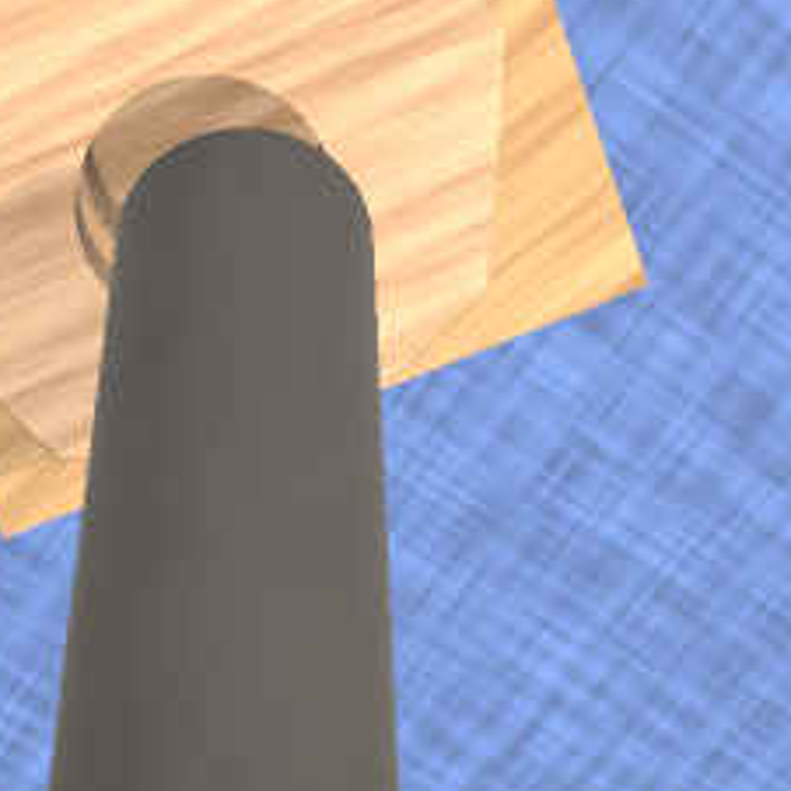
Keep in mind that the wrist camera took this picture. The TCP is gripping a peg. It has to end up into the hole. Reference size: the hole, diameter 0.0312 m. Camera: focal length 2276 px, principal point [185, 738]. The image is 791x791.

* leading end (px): [244, 246]
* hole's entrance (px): [205, 208]
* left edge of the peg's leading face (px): [116, 244]
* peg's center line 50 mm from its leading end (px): [235, 498]
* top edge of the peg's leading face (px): [245, 127]
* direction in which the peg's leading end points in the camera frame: [0.04, -0.66, 0.75]
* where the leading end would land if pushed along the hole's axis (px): [243, 222]
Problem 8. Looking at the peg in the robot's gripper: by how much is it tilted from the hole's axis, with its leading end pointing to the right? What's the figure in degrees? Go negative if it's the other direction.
2
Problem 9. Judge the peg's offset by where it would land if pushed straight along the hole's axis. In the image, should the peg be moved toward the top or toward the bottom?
Top
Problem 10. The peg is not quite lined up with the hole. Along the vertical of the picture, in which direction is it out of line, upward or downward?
Downward
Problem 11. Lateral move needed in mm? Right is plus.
-4.5 mm
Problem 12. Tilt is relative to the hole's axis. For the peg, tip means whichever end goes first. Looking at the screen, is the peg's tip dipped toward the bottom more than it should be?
No
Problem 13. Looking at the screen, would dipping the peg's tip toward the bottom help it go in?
Yes
